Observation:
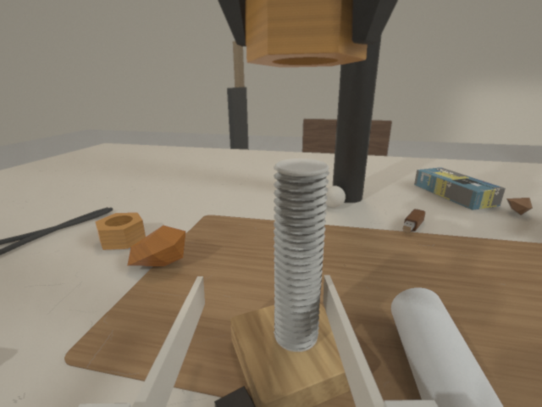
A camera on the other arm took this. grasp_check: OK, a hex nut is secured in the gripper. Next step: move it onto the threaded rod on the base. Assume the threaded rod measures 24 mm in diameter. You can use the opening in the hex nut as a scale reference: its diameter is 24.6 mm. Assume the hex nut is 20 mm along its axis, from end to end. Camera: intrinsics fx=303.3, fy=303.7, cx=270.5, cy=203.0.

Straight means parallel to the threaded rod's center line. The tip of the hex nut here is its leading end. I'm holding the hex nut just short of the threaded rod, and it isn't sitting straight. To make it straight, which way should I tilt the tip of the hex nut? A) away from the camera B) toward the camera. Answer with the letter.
A

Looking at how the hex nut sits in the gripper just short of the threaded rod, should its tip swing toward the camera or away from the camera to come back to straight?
Its tip should swing 4° away from the camera.
